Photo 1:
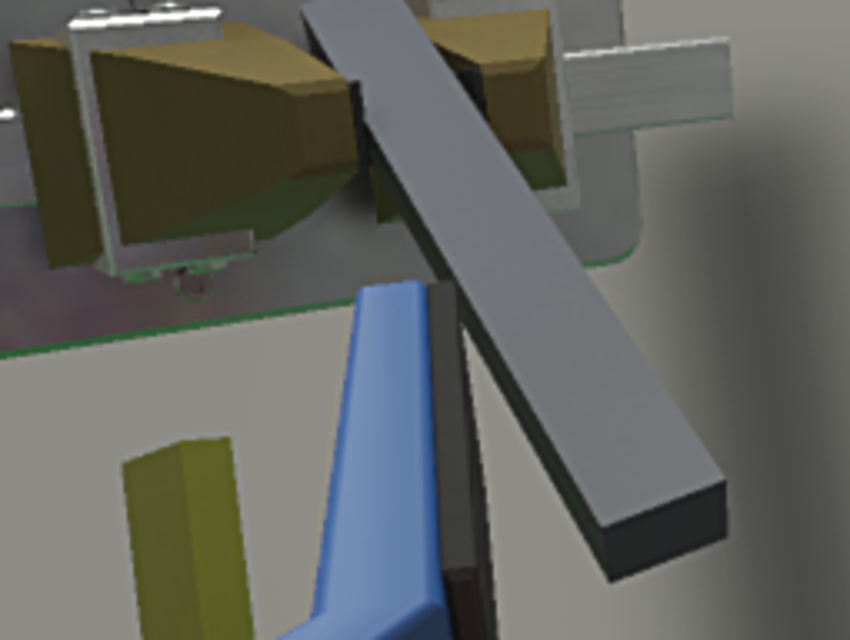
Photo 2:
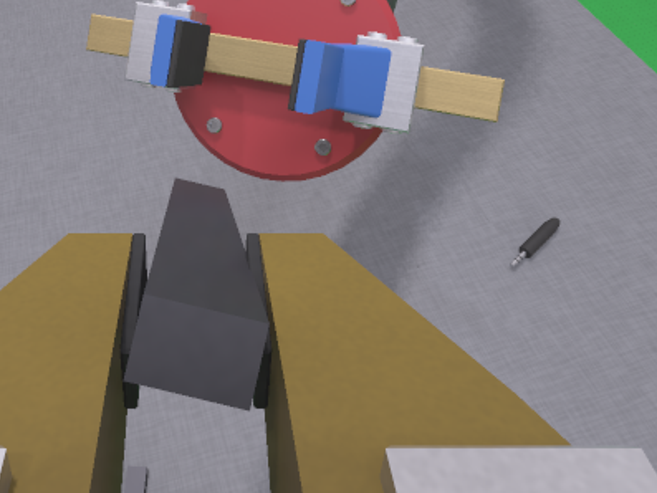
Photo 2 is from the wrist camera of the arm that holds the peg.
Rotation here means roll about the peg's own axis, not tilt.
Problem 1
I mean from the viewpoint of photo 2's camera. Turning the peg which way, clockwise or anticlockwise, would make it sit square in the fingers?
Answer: anticlockwise
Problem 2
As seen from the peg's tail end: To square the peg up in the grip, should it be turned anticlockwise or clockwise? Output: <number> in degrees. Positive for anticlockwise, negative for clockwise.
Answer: +13
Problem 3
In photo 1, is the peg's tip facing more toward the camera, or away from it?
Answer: toward
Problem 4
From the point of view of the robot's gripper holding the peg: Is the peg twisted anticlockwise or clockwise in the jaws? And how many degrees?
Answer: 13° clockwise
